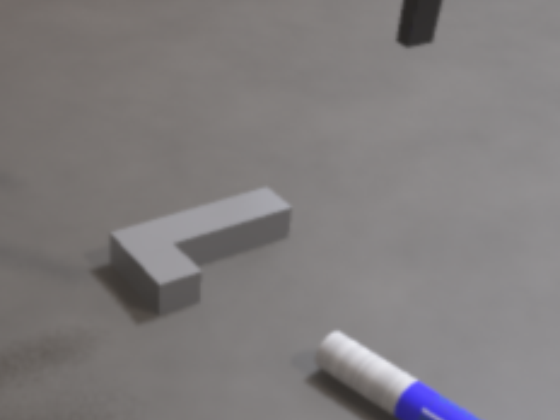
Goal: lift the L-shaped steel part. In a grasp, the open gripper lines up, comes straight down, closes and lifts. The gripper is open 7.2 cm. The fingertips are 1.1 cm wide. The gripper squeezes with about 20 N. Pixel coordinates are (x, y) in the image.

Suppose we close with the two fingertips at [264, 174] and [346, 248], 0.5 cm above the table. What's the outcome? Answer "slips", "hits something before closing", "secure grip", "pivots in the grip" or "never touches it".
never touches it
